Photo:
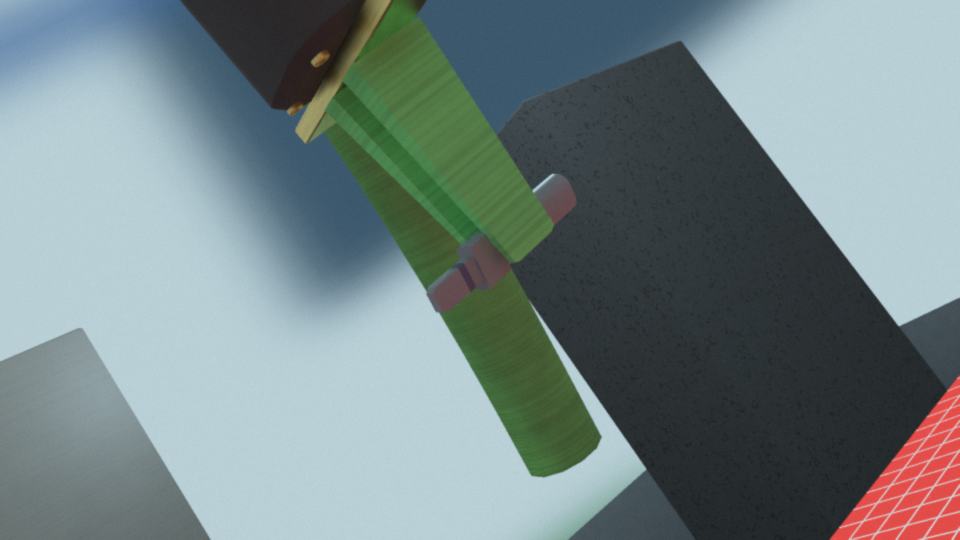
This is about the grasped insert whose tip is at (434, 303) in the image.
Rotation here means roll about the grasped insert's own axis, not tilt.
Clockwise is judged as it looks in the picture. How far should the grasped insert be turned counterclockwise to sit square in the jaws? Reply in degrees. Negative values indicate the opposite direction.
18
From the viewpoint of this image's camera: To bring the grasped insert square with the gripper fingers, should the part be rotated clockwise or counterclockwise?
counterclockwise
